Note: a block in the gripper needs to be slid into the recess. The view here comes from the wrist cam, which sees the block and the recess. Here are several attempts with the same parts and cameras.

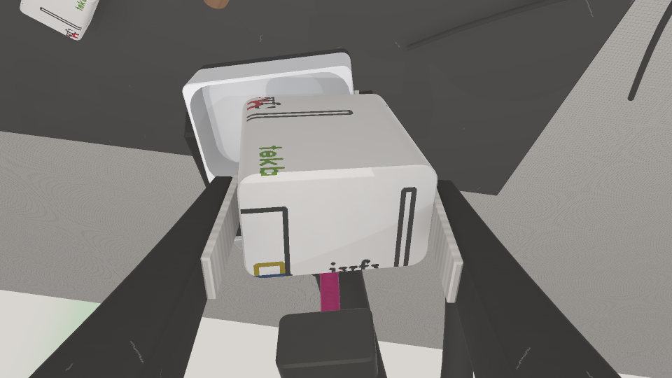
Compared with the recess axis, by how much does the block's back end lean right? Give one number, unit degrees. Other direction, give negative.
9
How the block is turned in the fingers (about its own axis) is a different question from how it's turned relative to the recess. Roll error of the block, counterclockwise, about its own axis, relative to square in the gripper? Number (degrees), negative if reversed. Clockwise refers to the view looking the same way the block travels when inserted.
0
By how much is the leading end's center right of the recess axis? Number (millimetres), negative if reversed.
15.7
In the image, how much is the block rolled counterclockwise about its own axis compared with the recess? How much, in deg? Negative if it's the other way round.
-8
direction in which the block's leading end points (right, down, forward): [-0.15, -0.49, 0.86]

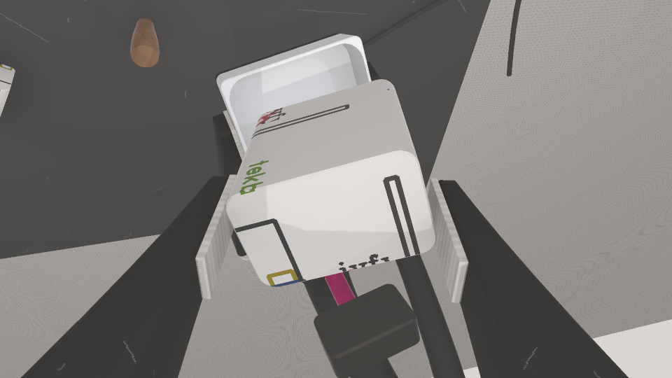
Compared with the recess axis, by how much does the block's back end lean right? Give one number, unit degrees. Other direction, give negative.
-18
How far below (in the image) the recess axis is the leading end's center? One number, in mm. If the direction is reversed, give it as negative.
5.7
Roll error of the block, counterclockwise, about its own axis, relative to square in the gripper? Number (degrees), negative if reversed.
18
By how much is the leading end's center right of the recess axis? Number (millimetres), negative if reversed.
2.3
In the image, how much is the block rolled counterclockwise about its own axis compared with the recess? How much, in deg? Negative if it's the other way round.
2
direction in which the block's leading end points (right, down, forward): [0.00, -0.51, 0.86]

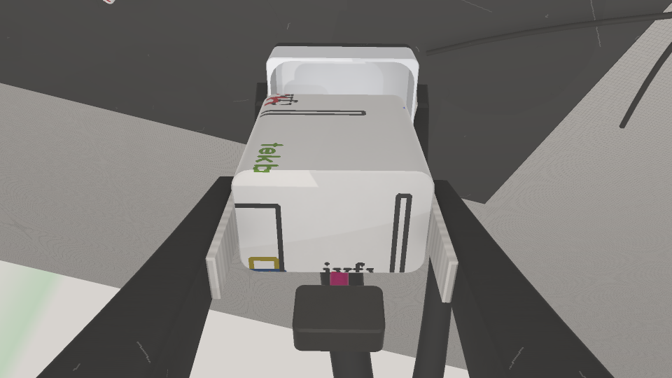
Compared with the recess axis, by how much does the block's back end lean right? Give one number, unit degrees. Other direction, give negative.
1
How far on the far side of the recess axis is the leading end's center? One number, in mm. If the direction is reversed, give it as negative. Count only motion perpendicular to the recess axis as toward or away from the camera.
0.2
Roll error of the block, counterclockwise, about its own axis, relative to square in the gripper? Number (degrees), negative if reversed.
1
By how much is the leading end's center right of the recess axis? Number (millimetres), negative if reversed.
-2.9
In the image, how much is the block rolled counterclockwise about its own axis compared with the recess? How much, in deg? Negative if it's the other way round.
0
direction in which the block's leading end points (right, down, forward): [0.00, -0.51, 0.86]

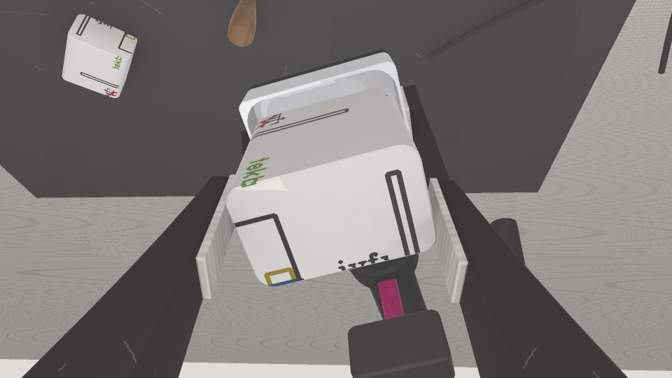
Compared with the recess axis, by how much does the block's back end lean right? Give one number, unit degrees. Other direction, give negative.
0
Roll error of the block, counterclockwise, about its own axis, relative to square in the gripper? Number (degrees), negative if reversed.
16
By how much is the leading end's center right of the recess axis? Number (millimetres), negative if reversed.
1.0
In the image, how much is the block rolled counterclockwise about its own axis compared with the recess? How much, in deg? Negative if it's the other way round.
0
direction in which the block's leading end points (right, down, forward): [-0.02, -0.44, 0.90]

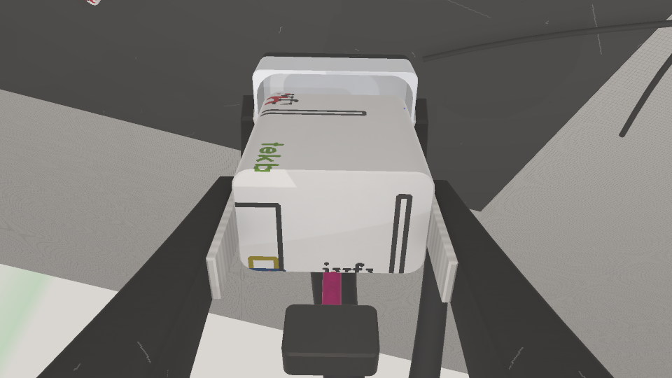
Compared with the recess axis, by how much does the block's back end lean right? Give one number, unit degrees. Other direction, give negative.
0
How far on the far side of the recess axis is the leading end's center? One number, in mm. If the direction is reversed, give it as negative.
0.0
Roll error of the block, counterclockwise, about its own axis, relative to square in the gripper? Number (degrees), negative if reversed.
0
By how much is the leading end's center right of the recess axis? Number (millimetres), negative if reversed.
0.0
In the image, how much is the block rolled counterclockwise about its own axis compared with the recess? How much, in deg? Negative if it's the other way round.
0
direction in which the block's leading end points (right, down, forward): [0.00, -0.51, 0.86]

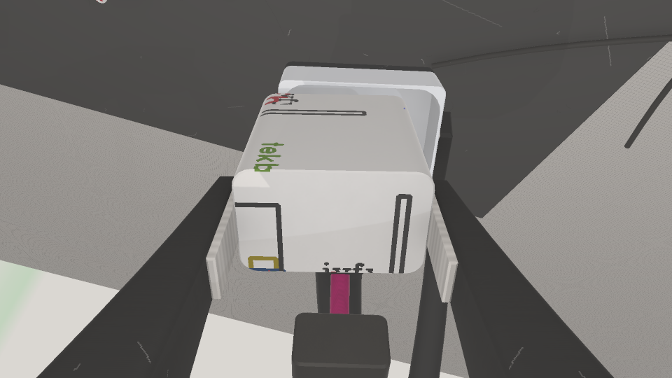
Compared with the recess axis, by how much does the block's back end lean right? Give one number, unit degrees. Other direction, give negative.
0
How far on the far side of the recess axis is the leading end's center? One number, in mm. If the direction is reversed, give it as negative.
-3.7
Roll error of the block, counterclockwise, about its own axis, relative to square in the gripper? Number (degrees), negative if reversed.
0
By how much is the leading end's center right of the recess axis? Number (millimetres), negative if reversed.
-9.7
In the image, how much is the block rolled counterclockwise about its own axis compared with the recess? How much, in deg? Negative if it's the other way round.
1
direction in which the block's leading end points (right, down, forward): [0.00, -0.51, 0.86]

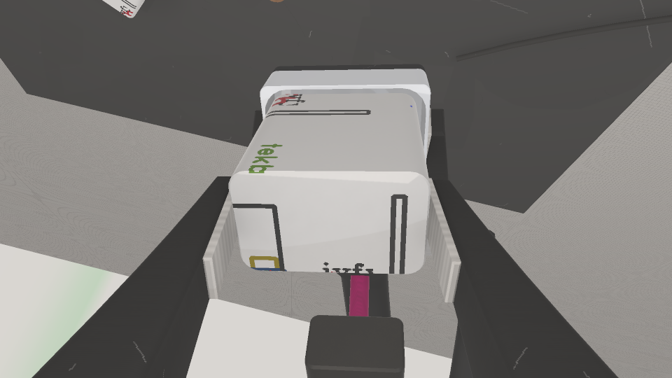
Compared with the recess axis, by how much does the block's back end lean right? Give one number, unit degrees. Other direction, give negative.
0
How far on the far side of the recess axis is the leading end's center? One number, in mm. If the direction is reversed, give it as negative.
-3.1
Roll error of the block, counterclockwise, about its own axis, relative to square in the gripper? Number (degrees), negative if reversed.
3
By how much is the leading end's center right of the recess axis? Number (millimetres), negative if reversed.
-0.7
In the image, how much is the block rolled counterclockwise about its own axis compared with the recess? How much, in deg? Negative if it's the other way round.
0
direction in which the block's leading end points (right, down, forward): [0.08, -0.51, 0.85]

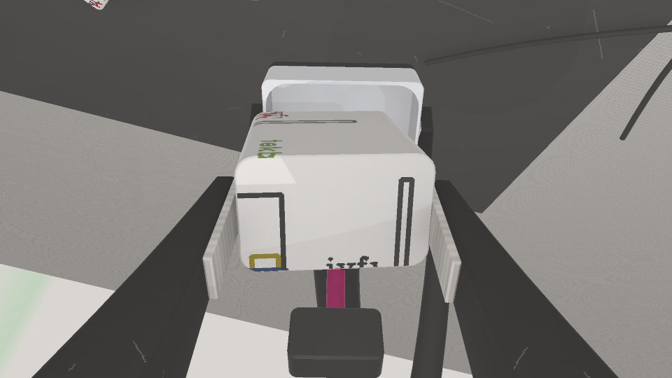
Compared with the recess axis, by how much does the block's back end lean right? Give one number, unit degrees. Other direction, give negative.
5
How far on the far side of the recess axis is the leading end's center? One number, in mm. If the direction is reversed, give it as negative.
3.1
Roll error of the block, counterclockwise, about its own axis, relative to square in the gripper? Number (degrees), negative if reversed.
0
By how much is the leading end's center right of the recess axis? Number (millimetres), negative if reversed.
-7.5
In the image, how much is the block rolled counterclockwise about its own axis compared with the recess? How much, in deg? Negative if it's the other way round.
0
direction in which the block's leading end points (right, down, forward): [-0.09, -0.35, 0.93]
